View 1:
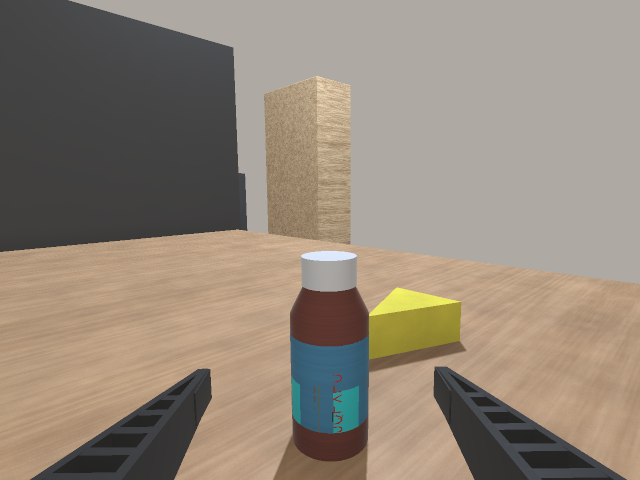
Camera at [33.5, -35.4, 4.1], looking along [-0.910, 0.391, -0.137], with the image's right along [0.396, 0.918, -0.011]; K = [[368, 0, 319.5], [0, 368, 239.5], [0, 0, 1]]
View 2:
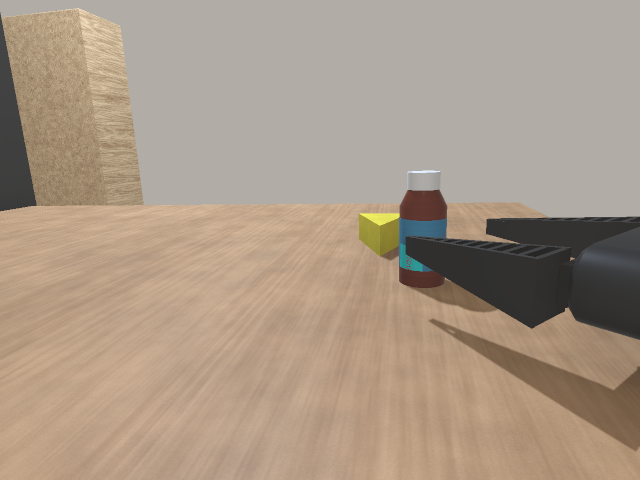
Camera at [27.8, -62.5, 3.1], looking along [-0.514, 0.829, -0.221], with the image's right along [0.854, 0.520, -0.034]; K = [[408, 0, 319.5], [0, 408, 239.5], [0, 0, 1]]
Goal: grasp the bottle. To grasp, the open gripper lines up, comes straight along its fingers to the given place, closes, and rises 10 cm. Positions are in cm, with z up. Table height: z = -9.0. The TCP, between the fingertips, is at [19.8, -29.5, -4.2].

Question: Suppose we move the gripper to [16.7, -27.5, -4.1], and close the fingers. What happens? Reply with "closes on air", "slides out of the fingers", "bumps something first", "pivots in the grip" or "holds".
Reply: holds
